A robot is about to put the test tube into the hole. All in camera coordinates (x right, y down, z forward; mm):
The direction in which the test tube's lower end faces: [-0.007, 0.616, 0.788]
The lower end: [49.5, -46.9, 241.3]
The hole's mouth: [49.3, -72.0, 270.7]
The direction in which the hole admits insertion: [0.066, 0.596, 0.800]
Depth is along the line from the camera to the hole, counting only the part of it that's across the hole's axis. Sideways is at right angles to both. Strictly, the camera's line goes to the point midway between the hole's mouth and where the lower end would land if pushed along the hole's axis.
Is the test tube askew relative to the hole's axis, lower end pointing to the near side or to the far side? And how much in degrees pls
near side, 2 deg

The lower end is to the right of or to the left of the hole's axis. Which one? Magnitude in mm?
right, 8 mm

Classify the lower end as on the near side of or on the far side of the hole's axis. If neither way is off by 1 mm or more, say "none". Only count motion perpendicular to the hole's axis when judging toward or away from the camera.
near side

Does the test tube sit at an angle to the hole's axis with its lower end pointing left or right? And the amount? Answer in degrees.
left, 4 deg
